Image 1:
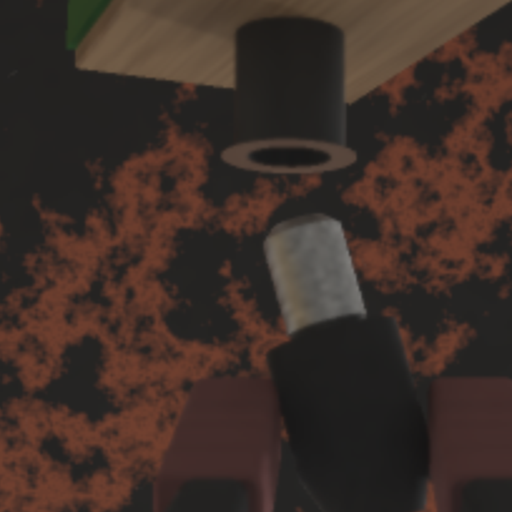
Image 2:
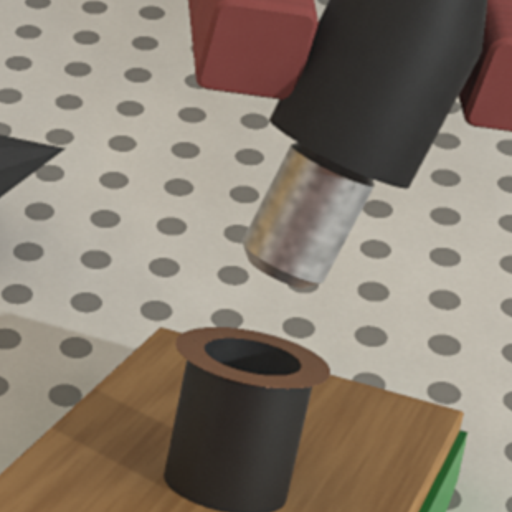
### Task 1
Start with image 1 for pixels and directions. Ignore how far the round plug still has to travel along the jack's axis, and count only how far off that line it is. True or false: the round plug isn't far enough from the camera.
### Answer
True
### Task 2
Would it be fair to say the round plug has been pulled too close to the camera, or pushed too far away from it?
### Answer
pulled
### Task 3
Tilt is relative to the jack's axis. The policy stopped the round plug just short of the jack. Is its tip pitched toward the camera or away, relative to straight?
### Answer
Its tip is pitched away from the camera.
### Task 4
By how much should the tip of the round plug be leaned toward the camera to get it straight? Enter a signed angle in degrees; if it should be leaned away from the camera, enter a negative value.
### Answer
2°
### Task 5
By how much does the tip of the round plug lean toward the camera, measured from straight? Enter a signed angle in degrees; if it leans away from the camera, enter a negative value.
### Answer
-2°
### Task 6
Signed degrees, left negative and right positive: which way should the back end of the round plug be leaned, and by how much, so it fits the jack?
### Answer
-16°
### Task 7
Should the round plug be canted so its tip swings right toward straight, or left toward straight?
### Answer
Right
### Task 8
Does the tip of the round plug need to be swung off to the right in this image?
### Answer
Yes.
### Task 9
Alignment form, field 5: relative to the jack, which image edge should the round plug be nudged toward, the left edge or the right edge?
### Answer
Left edge
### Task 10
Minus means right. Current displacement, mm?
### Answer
-1.1 mm
